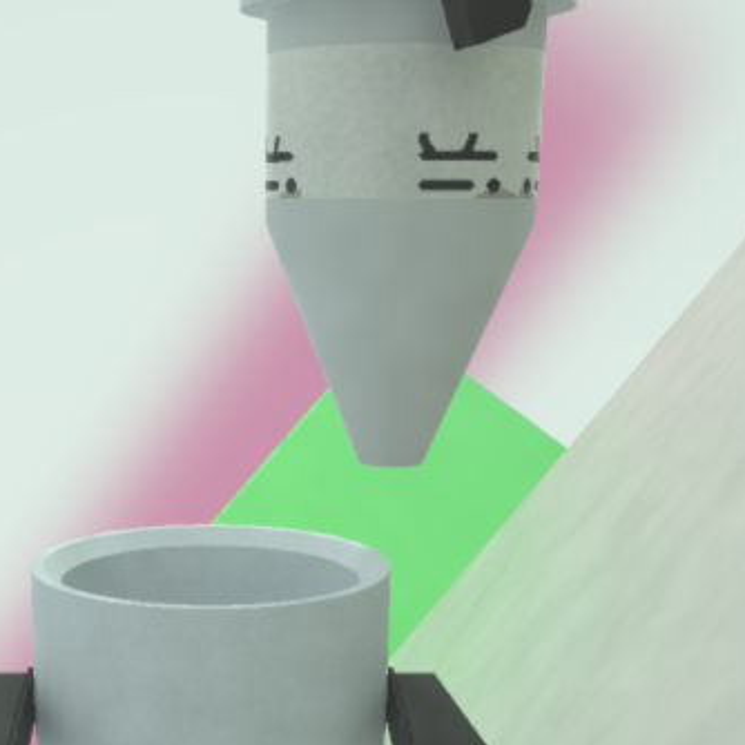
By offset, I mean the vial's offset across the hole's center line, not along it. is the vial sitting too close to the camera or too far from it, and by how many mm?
too far from the camera, 10.4 mm
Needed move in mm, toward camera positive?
10.4 mm
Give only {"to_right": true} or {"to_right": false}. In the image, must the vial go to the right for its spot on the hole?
{"to_right": false}
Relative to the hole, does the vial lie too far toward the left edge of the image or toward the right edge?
It lies too far toward the right edge.
